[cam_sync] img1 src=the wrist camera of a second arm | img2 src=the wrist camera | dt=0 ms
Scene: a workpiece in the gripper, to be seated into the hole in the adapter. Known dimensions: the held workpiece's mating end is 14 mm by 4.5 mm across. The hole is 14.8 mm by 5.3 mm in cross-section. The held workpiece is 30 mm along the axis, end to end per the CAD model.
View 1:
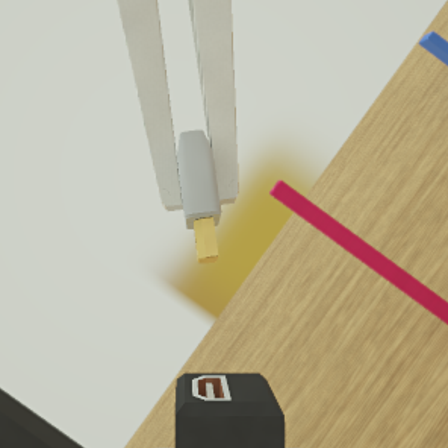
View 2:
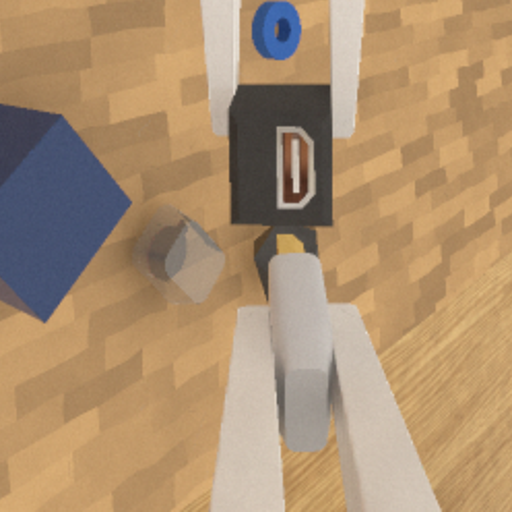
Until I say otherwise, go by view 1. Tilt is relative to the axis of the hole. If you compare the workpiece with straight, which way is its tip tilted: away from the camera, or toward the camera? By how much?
Toward the camera, 10 degrees
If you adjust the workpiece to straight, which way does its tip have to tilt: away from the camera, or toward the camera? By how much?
Away from the camera, 10 degrees
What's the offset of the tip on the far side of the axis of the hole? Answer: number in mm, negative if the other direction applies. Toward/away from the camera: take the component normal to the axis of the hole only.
8.0
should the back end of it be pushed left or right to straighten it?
right
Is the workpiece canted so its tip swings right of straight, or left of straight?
Right
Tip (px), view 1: (207, 260)
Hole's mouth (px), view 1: (210, 387)
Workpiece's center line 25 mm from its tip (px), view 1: (194, 157)
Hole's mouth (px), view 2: (295, 167)
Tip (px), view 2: (290, 268)
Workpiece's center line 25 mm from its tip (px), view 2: (303, 384)
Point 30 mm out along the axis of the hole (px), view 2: (289, 232)
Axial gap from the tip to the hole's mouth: 26.3 mm
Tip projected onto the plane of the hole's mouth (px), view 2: (295, 205)
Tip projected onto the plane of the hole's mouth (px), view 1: (209, 376)
